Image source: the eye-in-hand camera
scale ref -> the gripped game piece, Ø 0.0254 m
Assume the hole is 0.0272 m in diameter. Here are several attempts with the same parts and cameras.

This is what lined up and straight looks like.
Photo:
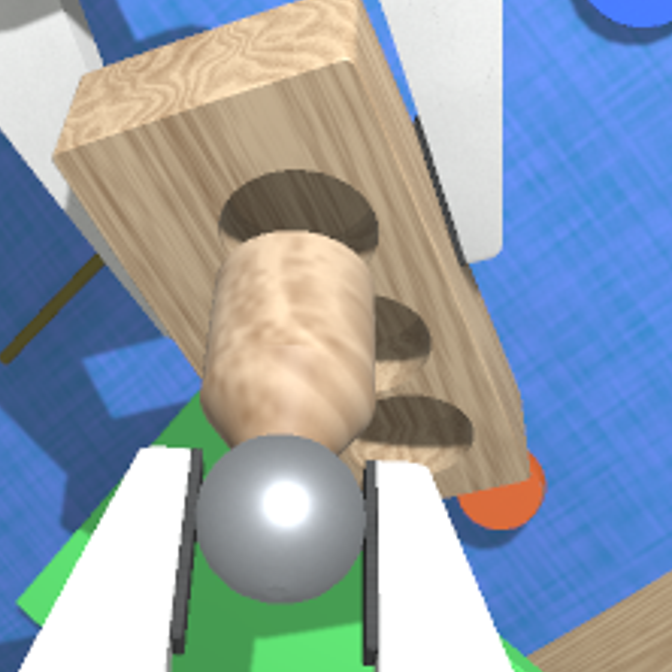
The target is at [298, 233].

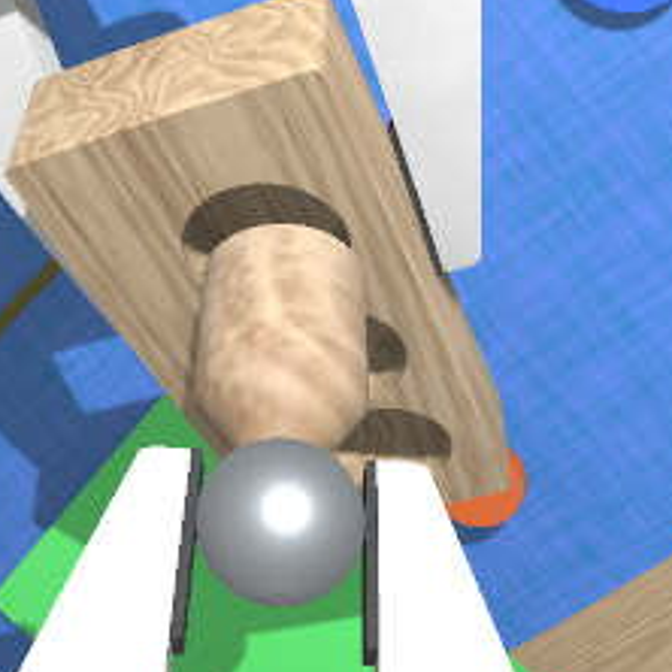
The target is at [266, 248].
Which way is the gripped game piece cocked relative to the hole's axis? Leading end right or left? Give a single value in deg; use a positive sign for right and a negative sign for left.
-1
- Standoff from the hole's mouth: 5 mm

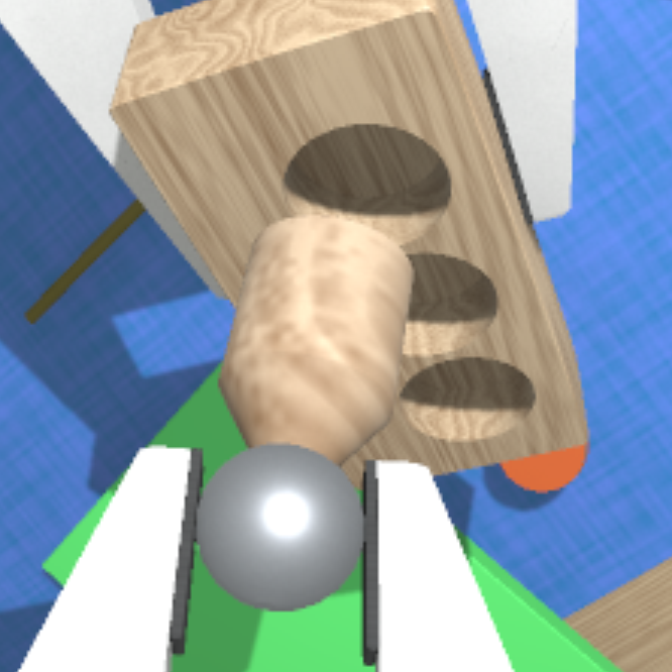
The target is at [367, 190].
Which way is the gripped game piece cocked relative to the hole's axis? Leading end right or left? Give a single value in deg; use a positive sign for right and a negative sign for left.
8
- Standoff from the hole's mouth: 14 mm

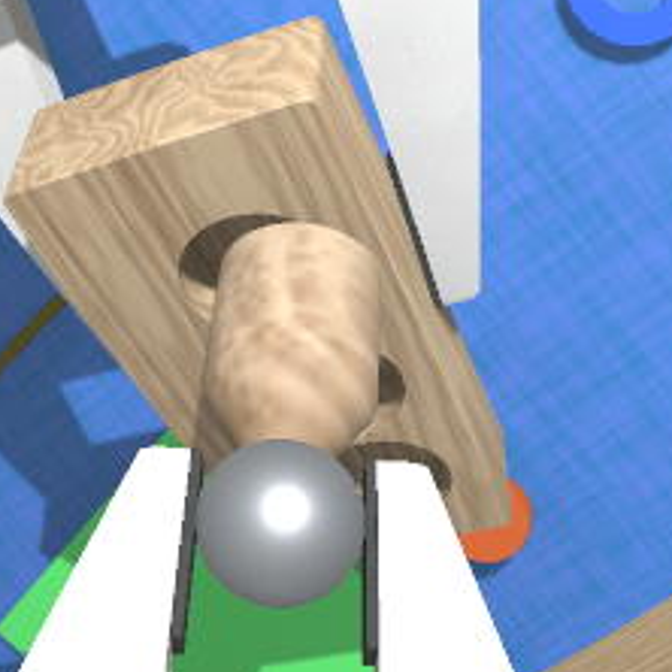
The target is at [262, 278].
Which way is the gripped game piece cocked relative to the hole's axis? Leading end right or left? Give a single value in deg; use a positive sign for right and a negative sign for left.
1
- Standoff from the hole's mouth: 1 mm

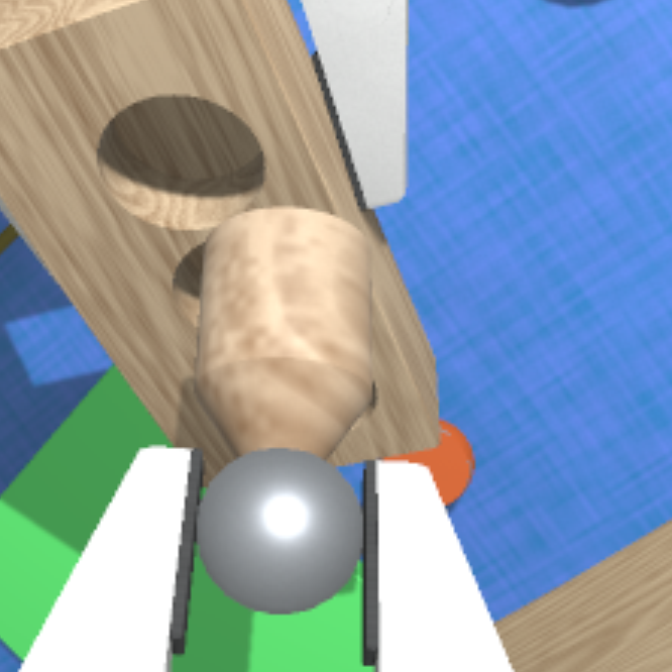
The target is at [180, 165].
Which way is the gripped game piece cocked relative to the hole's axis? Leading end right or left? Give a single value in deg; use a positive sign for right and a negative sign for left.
-3
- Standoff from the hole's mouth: 13 mm
